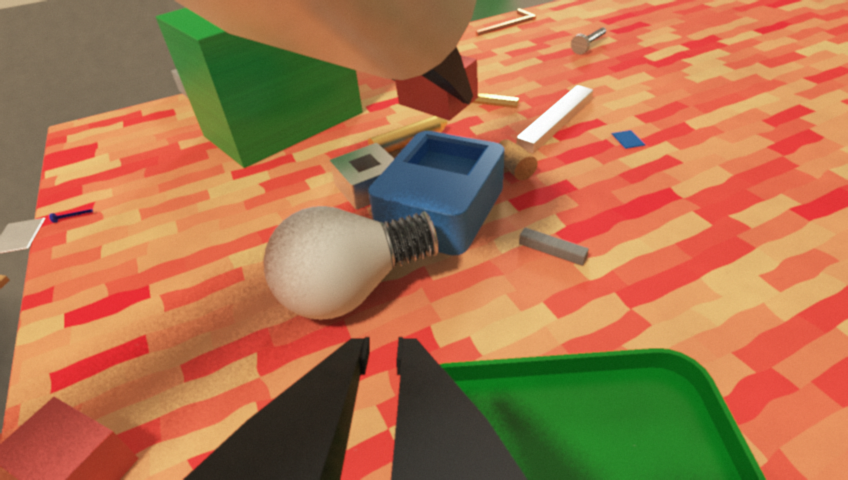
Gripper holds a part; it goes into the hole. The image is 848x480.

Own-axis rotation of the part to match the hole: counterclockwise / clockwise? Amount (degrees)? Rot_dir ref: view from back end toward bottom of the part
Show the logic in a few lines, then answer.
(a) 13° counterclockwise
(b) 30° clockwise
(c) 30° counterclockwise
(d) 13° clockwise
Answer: Across its bottom, its midline runs from (413, 93) to (464, 109)
Matched to the hole, that would run from (409, 97) to (467, 105)
So it's rolled about 13° clockwise
=> a

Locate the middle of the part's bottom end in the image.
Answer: (438, 101)

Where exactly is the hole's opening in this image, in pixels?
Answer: (446, 153)

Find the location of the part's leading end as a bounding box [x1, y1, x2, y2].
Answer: [398, 83, 478, 121]

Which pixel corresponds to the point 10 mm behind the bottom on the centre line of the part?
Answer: (436, 86)

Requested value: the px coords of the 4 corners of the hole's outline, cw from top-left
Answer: (427, 135), (485, 146), (466, 173), (406, 160)

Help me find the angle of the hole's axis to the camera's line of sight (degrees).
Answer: 58°

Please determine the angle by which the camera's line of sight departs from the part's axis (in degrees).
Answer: 60°

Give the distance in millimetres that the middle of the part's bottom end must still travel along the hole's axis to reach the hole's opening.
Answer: 36.3 mm

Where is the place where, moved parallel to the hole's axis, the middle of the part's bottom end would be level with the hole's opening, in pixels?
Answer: (440, 152)
